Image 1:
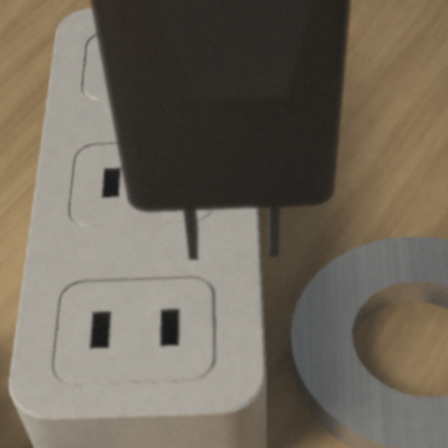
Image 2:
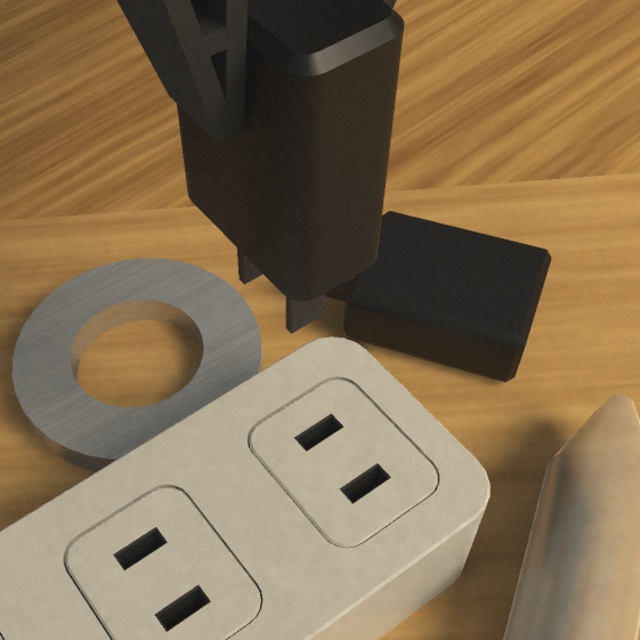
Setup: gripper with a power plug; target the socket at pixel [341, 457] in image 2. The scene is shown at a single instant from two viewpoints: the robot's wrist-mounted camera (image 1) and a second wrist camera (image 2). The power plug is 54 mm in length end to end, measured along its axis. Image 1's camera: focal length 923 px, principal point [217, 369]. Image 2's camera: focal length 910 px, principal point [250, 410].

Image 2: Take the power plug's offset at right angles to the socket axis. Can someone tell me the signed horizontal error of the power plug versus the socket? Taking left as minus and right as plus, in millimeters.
-10.6 mm
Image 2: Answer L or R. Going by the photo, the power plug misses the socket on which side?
L
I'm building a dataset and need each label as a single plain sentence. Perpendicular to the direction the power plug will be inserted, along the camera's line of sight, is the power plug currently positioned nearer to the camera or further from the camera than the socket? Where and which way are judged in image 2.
It is positioned further from the camera.
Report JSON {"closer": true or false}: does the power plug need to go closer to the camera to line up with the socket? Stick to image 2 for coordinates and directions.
{"closer": true}
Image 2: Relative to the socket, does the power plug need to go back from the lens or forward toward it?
Forward toward the lens, 15.5 mm.
